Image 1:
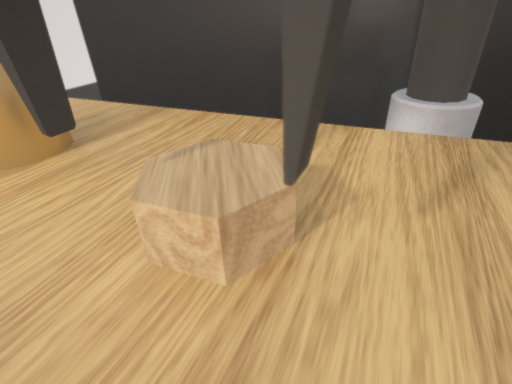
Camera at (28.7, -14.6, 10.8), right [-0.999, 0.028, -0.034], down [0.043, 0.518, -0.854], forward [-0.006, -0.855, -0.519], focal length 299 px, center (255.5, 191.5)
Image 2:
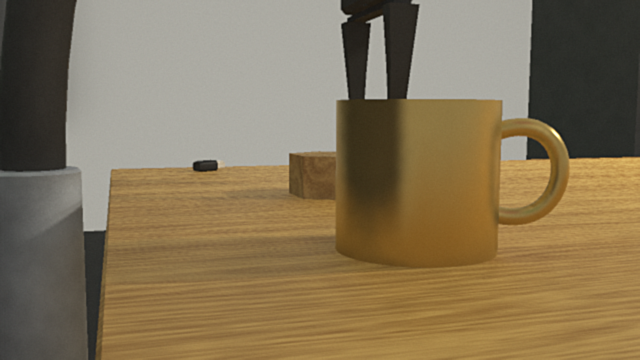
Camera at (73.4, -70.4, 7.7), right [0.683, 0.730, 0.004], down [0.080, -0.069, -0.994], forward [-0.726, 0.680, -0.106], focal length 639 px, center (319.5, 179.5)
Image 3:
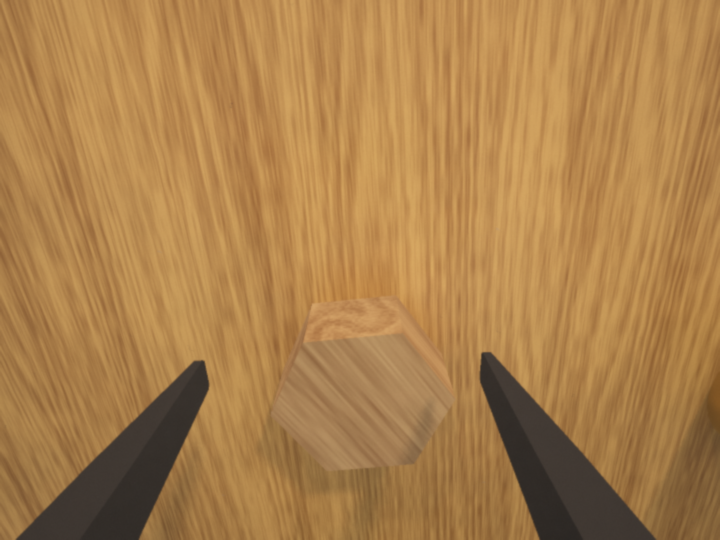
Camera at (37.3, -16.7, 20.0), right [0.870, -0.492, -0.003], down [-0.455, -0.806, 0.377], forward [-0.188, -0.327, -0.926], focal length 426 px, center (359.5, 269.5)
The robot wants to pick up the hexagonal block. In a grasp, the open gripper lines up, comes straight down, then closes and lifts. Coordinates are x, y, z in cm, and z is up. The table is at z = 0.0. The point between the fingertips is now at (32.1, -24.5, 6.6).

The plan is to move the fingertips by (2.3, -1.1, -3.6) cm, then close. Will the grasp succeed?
No
